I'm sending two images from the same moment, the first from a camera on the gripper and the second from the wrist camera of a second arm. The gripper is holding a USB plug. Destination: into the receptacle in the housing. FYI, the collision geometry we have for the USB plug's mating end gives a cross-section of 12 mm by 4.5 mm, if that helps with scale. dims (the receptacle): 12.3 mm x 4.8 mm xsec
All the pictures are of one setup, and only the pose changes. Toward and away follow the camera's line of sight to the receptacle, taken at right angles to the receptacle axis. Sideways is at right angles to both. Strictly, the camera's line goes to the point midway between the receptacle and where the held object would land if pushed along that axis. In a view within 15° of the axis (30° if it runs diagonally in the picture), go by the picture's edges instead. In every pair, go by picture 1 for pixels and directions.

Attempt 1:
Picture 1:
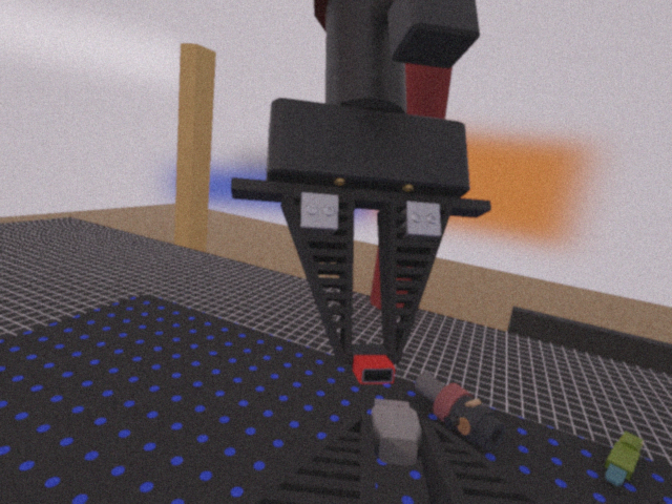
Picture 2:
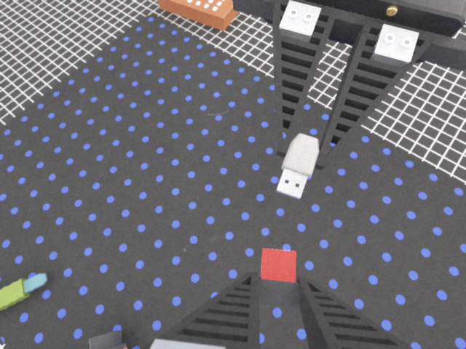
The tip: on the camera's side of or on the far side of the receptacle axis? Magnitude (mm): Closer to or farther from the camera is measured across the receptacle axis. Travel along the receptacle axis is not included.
Camera's side, 2.6 mm
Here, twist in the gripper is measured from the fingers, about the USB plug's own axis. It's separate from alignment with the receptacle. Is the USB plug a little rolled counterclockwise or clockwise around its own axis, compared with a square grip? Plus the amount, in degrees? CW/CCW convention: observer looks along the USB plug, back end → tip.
0°
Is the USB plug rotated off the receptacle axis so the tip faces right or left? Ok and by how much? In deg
Right, 10°

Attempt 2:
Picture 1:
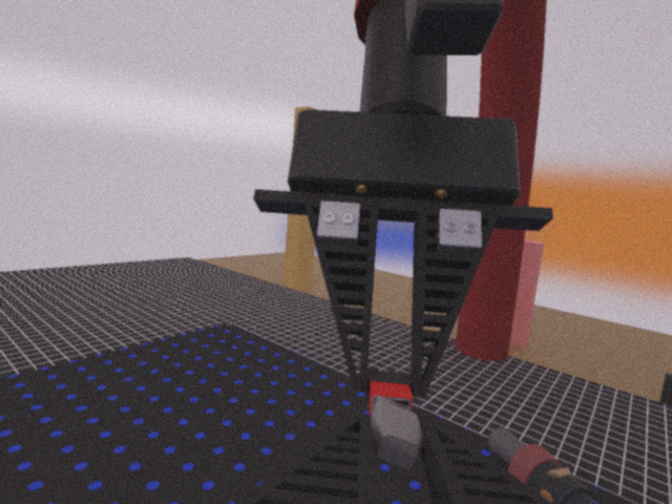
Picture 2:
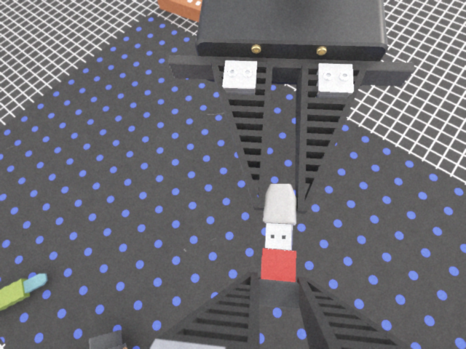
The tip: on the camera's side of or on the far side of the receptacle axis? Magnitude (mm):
0.0 mm
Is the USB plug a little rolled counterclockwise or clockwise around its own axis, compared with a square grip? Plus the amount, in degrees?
Clockwise, 15°
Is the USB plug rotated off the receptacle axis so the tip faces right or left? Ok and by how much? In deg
0°
